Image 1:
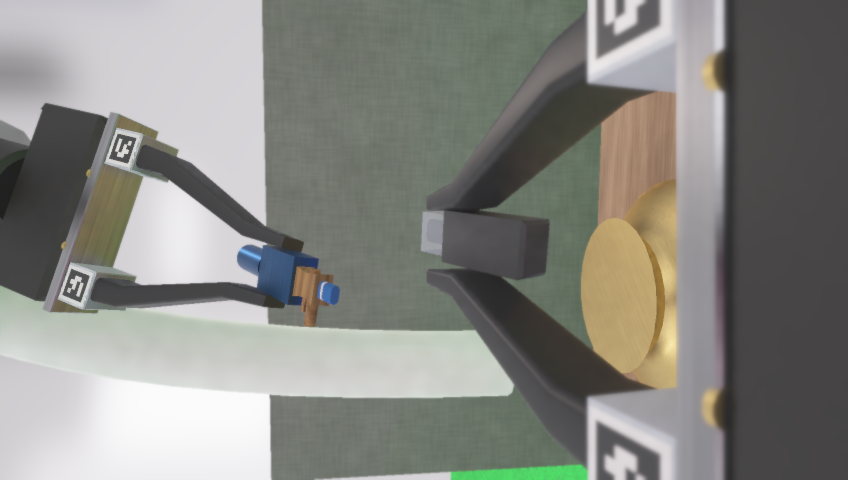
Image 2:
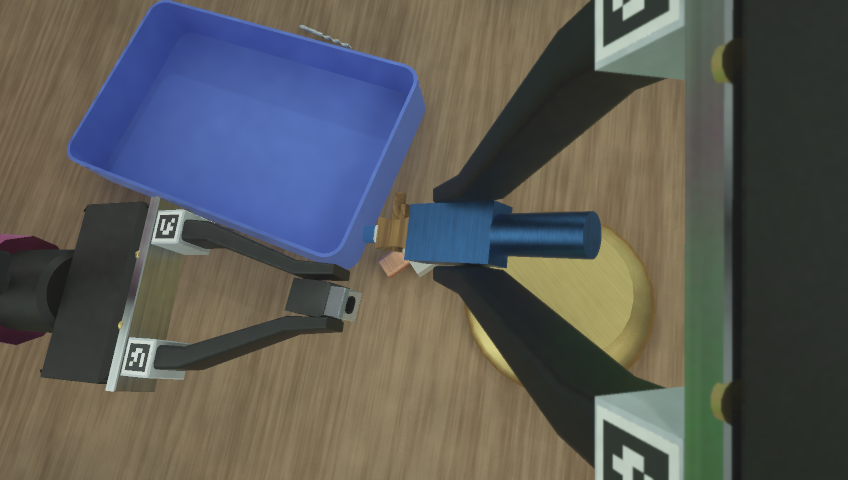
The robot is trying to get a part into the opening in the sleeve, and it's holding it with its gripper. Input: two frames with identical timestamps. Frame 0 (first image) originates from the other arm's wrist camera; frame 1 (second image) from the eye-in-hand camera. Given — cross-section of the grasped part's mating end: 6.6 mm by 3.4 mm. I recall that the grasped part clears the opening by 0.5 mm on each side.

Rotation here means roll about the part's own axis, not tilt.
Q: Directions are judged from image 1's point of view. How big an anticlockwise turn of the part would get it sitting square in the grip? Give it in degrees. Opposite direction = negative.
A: -10
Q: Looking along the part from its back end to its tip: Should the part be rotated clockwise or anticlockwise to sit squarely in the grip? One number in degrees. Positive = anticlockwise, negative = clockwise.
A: +10
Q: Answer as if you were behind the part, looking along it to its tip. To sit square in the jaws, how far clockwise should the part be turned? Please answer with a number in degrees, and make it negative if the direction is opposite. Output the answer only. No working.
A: -10
